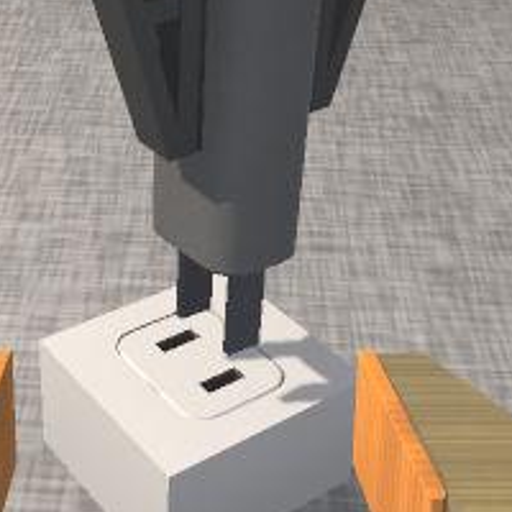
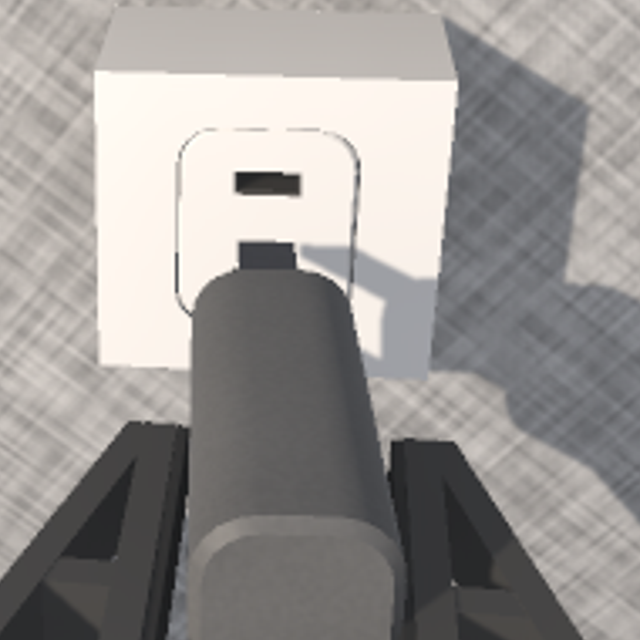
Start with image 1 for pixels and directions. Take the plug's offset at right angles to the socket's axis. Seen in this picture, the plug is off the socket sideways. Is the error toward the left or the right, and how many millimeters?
Toward the right, 2.6 mm
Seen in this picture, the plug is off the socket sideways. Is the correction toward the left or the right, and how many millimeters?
Toward the left, 2.6 mm
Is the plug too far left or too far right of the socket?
right
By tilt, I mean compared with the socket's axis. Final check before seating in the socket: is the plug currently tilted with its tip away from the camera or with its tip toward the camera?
It is tilted with its tip 5° toward the camera.
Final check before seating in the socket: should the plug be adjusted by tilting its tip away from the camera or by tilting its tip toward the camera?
It should be adjusted by tilting its tip 5° away from the camera.
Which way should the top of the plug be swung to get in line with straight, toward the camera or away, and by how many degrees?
Toward the camera, 5°
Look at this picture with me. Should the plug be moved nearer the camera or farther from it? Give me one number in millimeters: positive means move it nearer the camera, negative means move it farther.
-3.0 mm
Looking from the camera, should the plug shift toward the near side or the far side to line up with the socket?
Far side
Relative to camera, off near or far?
Near
